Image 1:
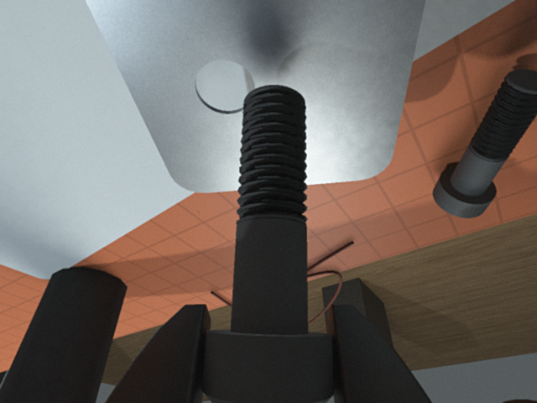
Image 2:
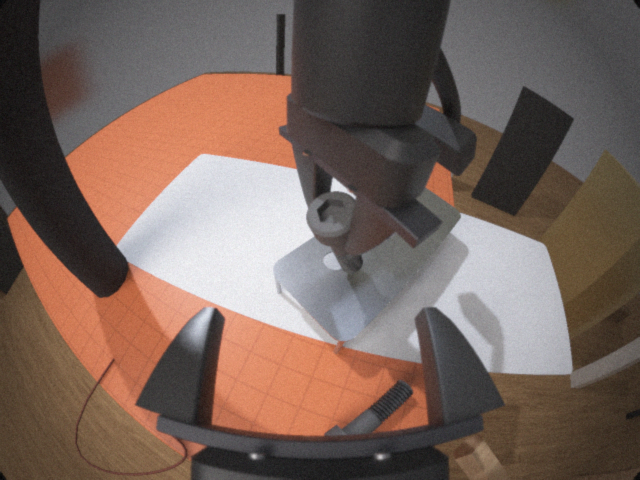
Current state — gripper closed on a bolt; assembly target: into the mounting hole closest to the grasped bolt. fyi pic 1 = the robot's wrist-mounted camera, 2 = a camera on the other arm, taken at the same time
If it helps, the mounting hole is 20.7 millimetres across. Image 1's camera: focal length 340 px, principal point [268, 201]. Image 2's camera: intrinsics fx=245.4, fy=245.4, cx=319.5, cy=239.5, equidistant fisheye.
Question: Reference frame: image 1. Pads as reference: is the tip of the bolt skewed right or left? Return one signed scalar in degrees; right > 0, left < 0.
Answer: 1
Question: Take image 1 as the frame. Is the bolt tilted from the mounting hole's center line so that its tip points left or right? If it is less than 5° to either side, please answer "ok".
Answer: ok
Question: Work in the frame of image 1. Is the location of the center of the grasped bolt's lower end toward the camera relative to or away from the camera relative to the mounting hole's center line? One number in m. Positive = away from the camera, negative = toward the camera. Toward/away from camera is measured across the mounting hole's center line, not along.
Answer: -0.0050
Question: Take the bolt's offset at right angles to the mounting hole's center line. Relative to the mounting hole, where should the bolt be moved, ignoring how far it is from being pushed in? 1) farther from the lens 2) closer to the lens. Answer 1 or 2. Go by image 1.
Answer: 1
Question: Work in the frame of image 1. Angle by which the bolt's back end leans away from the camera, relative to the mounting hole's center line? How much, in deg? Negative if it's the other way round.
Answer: 22
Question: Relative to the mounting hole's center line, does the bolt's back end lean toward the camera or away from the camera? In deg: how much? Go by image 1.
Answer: Away, 22°
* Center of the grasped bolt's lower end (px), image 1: [274, 103]
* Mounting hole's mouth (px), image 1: [225, 88]
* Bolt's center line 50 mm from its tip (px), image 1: [270, 264]
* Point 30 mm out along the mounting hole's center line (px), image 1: [216, 146]
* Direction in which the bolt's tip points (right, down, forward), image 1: [0.03, -0.95, 0.32]
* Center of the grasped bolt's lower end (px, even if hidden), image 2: [351, 263]
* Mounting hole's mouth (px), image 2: [334, 260]
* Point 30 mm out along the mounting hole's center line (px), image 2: [338, 239]
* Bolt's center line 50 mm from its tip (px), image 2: [341, 236]
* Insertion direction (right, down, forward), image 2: [-0.07, 0.63, 0.78]
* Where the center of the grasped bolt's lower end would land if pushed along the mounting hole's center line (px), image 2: [349, 271]
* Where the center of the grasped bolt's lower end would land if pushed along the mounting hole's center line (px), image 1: [274, 80]
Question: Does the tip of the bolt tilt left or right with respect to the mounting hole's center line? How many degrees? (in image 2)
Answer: Right, 15°
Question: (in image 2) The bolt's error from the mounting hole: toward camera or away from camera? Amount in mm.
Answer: Toward camera, 8.0 mm.
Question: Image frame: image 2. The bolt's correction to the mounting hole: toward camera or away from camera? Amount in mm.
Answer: Away from camera, 8.0 mm.
